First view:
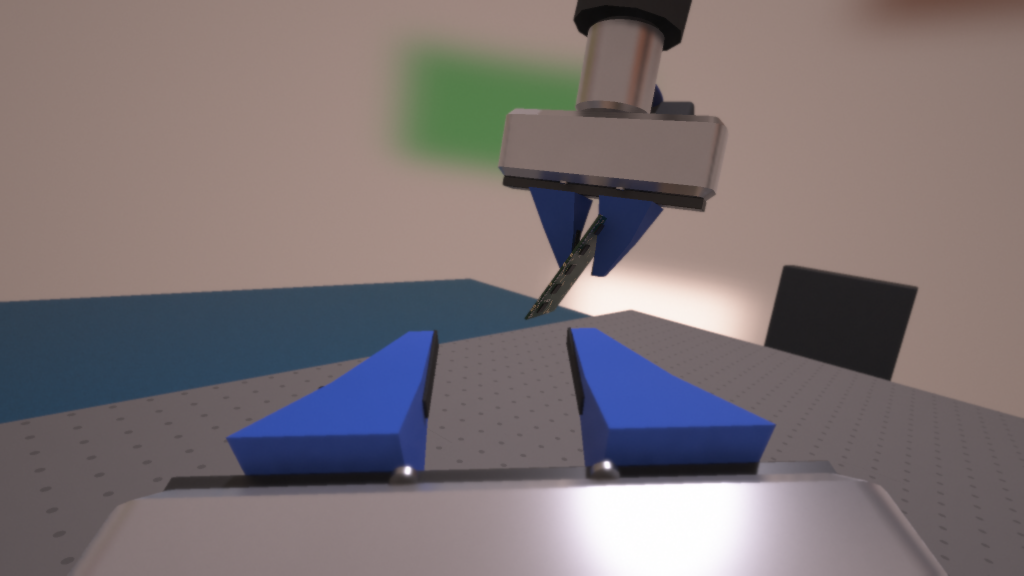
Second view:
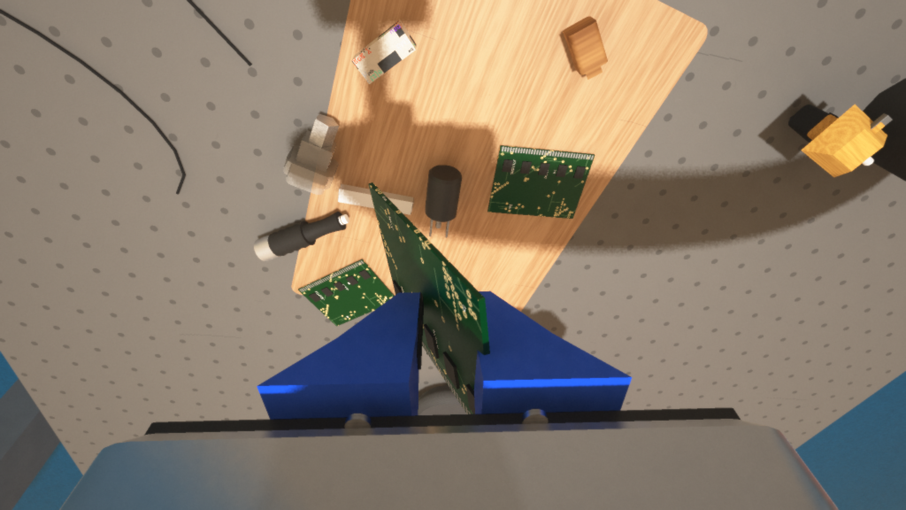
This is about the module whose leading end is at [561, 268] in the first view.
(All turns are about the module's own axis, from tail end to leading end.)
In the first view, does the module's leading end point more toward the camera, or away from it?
toward
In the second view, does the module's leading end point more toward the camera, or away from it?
away
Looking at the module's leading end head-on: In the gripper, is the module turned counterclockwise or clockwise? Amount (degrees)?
clockwise, 26°
